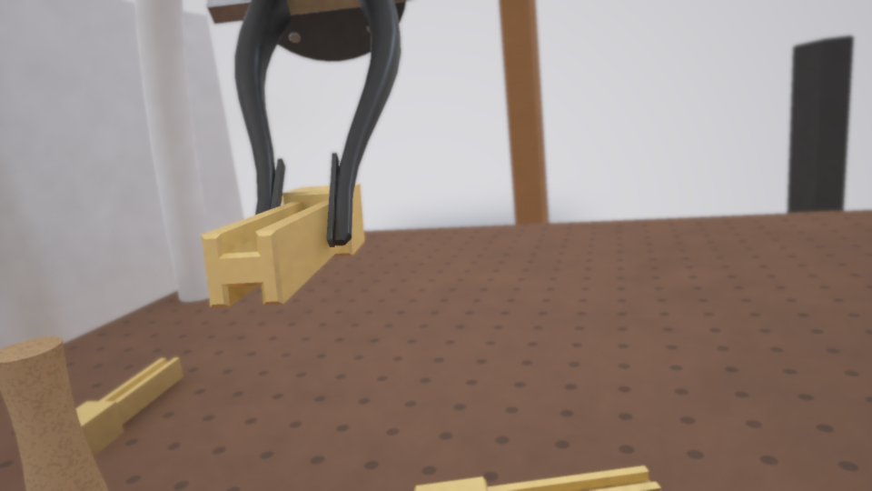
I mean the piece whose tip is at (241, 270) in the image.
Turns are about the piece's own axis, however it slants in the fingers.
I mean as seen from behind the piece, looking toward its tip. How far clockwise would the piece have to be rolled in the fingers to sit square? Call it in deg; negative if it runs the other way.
3
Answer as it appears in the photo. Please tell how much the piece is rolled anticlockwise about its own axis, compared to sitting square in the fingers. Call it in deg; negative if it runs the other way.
-3
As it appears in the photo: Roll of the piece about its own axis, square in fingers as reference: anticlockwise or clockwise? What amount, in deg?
Clockwise, 3°
